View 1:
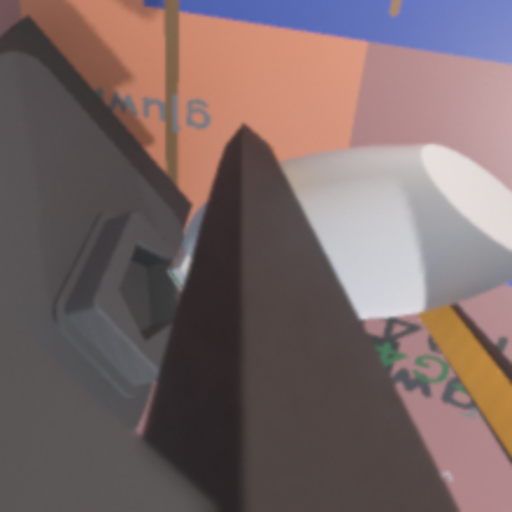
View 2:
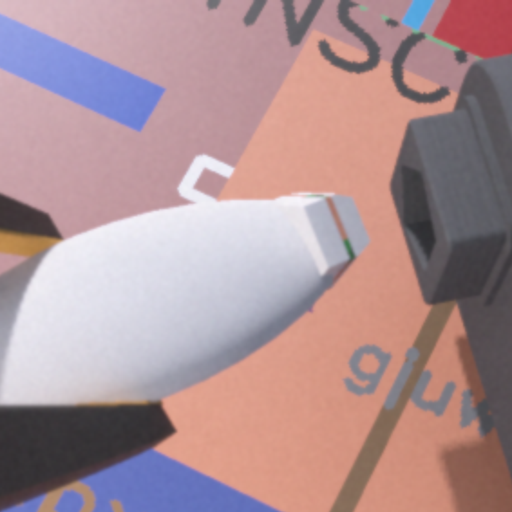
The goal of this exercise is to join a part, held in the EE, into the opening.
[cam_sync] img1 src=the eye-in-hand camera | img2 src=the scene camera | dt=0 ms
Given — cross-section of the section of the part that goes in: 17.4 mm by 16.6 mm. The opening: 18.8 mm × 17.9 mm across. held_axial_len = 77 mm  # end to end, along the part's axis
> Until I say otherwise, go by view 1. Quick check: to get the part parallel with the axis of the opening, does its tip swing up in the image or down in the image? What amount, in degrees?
Down, 1°
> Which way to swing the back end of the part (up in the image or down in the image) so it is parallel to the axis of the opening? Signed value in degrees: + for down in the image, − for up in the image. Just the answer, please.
-1
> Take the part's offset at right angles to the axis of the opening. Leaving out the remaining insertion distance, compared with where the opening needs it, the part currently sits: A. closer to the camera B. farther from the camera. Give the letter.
B
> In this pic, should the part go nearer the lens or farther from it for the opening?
Nearer
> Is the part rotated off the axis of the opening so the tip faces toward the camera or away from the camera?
Away
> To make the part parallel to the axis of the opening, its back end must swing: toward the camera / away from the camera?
Away
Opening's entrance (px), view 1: (151, 288)
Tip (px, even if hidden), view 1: (199, 271)
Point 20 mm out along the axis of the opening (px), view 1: (221, 269)
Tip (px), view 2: (342, 227)
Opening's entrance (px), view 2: (417, 215)
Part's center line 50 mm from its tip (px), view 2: (102, 323)
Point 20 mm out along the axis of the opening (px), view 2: (302, 237)
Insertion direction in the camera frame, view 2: [0.97, -0.20, 0.11]
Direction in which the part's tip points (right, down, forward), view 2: [0.78, -0.36, 0.51]
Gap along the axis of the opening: 12.3 mm
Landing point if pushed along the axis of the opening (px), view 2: (412, 214)
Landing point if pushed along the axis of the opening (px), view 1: (158, 283)
